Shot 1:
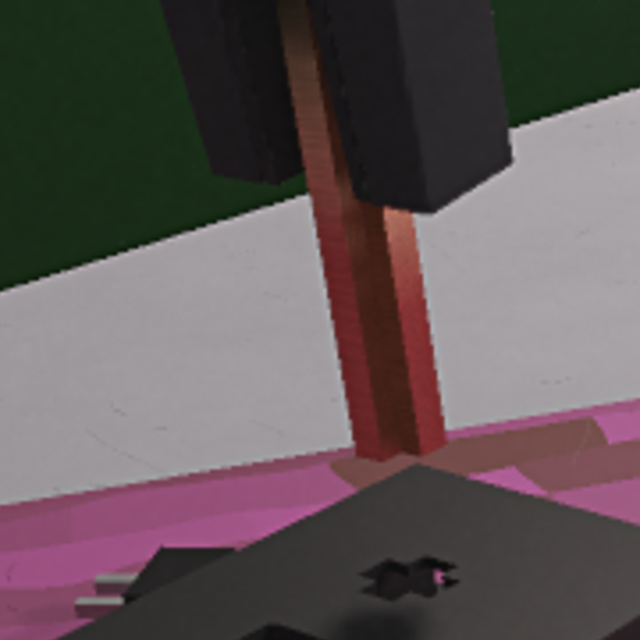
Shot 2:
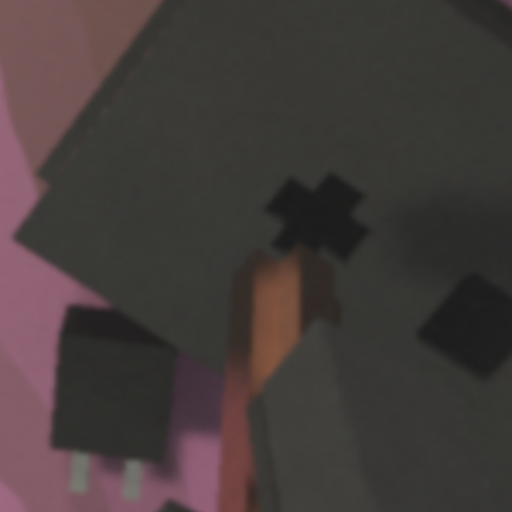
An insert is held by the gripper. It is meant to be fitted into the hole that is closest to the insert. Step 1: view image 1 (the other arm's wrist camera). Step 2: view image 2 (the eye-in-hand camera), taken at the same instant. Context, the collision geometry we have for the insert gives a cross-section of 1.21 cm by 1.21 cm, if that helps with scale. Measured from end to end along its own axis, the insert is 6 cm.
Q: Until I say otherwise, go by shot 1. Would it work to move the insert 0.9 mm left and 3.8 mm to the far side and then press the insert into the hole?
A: Not yet. That move goes the wrong way. Swing the insert's back end 3.0° right, pivoting on its tip. Shift the insert 0.9 mm left and 3.8 mm to the near side. Then slide it straight in.
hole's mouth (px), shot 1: (408, 578)
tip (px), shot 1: (400, 443)
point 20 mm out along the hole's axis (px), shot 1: (393, 437)
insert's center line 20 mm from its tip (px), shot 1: (376, 294)
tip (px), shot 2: (286, 288)
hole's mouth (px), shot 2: (318, 221)
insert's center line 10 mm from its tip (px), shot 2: (285, 337)
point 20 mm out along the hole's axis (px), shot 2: (319, 301)
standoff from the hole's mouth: 17.7 mm
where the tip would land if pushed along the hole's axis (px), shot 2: (288, 219)
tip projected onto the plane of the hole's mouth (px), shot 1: (414, 565)
